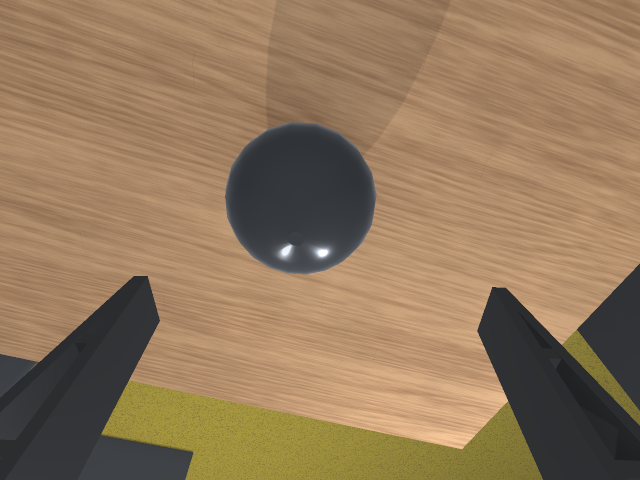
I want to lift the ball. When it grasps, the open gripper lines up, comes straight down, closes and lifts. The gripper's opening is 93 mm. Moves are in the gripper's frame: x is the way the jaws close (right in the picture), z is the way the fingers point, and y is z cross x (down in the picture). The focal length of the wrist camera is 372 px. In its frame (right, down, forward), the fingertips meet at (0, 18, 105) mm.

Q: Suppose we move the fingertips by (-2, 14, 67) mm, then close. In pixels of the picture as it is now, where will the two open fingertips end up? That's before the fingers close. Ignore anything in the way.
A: (214, 224) and (419, 230)

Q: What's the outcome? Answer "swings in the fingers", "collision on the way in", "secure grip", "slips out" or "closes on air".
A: secure grip
